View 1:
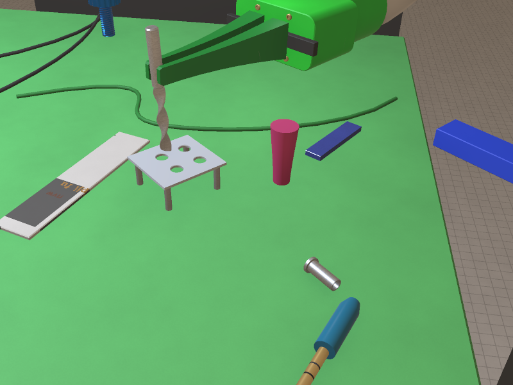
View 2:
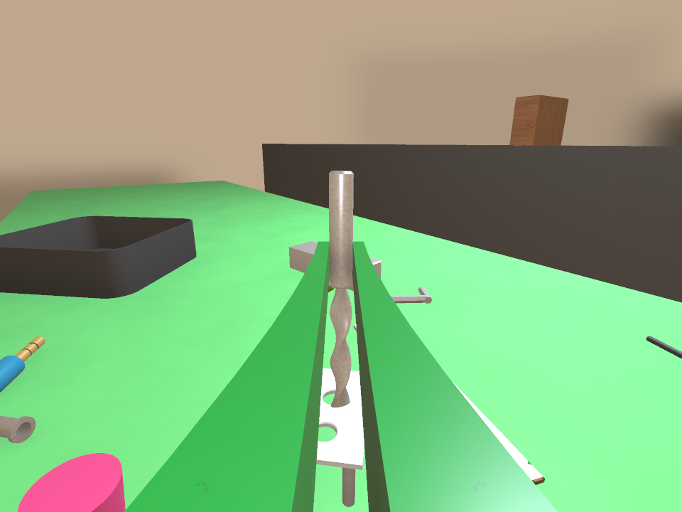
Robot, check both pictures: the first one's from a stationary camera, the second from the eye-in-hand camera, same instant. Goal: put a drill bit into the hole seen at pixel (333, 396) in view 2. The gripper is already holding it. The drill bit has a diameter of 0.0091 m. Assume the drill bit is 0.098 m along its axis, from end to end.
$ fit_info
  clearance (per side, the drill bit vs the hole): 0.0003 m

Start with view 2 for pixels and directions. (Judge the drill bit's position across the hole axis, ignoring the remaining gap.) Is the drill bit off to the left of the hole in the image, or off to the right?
It's off to the right.
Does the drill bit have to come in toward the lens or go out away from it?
out
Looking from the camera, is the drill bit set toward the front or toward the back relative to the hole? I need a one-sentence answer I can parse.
It is set toward the front.
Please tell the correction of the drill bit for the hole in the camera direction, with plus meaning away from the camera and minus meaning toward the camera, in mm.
+7 mm
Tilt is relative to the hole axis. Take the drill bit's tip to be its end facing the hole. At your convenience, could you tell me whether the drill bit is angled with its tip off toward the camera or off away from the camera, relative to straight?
Toward
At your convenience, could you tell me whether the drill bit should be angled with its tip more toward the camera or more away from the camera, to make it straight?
Away
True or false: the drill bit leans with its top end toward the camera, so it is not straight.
False
